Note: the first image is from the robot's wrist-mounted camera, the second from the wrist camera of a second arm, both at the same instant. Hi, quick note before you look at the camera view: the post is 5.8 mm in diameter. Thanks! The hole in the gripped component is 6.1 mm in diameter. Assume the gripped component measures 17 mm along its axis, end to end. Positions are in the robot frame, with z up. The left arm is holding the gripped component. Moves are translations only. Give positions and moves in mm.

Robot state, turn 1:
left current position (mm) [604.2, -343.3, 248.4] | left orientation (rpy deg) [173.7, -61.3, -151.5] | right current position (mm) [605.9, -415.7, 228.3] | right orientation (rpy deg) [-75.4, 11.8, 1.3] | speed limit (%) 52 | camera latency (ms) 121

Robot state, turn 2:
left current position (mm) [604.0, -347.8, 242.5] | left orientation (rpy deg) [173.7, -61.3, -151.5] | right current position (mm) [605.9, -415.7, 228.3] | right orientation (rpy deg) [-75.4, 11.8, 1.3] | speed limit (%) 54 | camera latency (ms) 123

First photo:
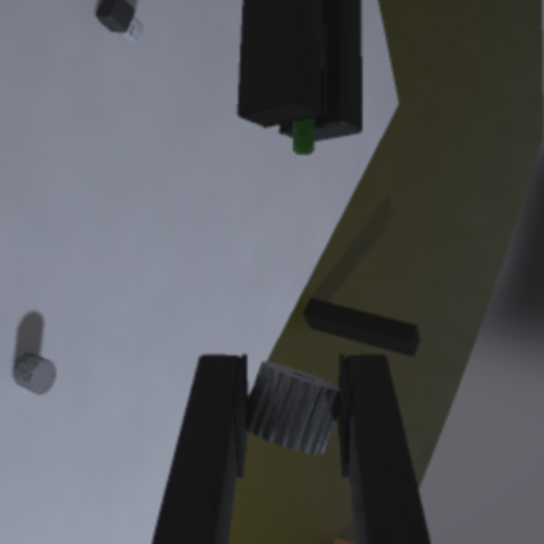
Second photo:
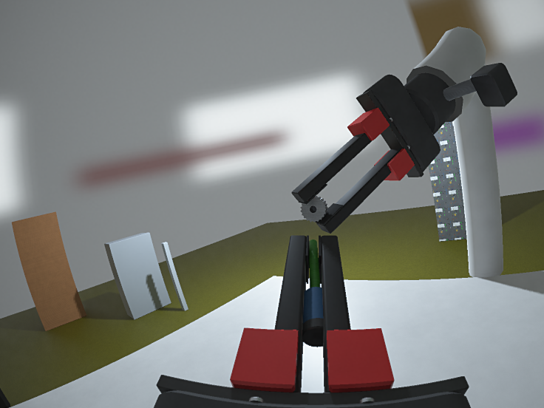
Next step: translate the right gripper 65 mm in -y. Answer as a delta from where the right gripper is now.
[0.0, -65.0, 0.0]
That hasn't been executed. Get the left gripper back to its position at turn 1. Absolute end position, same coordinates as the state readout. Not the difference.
[604.2, -343.3, 248.4]
